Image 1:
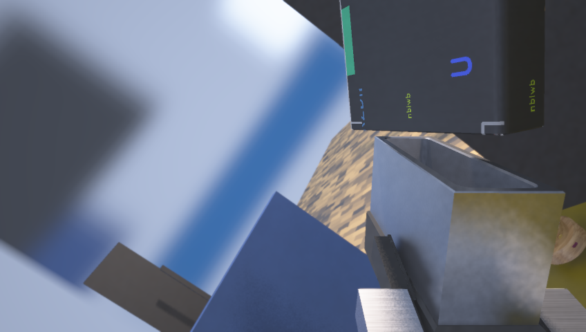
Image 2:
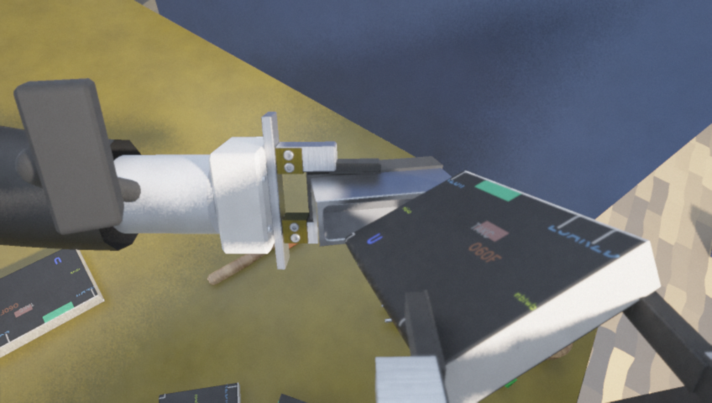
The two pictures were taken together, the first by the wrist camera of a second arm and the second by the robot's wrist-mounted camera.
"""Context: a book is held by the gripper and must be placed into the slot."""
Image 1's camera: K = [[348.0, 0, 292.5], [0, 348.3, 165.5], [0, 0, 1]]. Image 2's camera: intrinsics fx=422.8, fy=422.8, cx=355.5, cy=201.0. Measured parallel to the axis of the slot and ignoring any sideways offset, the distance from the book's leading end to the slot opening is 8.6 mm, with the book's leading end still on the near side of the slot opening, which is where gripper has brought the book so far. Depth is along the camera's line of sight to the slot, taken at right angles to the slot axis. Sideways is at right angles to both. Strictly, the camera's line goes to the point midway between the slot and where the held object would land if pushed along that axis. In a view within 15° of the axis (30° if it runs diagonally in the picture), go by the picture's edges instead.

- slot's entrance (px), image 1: [439, 154]
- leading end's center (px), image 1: [425, 128]
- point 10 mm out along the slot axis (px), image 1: [442, 128]
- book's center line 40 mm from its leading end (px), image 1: [420, 20]
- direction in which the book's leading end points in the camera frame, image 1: [0.12, 0.98, 0.18]
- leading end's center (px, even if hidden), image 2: [411, 218]
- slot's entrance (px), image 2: [392, 217]
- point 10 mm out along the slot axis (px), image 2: [397, 225]
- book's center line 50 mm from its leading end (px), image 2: [453, 251]
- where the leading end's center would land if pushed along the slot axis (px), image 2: [407, 212]
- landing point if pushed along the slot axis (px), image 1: [423, 150]
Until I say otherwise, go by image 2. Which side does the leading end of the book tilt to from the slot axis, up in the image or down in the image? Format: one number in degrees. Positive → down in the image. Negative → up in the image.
+7
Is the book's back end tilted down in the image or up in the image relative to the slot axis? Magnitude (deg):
up, 7°
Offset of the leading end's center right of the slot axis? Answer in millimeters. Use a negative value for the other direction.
+9
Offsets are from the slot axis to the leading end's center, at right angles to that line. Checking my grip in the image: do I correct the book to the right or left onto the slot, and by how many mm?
Left, 9 mm
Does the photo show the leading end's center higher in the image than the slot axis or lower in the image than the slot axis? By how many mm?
higher, 3 mm
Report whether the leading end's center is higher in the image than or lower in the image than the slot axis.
higher
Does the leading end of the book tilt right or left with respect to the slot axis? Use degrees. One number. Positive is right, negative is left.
-4
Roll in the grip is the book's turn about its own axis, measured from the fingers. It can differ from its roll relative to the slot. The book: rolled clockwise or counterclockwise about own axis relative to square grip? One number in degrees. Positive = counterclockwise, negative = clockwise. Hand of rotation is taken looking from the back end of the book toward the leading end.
+25
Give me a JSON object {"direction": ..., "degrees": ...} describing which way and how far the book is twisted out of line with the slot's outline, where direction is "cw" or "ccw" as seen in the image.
{"direction": "ccw", "degrees": 24}
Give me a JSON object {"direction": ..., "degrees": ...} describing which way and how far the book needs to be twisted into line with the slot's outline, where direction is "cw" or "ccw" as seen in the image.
{"direction": "cw", "degrees": 24}
